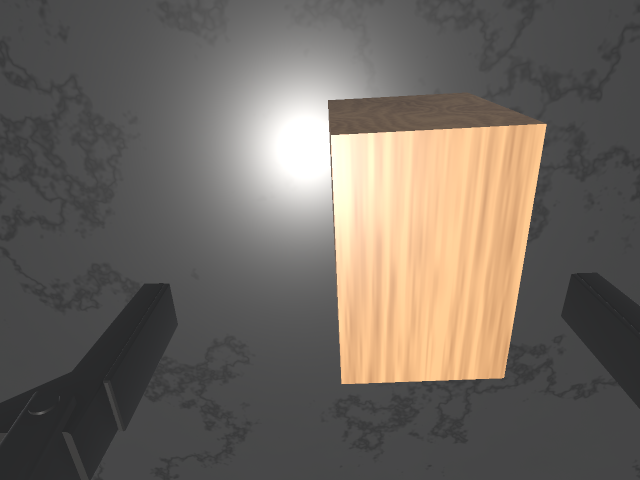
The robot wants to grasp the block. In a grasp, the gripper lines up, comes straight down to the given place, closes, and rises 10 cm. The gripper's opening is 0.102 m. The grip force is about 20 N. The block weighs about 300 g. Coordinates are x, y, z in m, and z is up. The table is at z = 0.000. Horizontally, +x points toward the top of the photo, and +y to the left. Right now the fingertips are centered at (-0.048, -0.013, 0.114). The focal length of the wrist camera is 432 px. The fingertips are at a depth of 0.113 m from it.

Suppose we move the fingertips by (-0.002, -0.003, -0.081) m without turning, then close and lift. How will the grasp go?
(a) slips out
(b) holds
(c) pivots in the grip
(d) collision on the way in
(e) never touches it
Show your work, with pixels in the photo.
Open fingertips: (239, 203) and (475, 197)
Their height above the table: 0.033 m
Way in: a finger hits the block at (522, 225).
Answer: d

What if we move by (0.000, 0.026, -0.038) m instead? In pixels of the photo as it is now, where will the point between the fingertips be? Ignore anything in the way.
(281, 238)

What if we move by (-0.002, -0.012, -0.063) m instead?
(383, 216)

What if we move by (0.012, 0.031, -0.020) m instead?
(255, 228)

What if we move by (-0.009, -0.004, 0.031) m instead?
(402, 420)
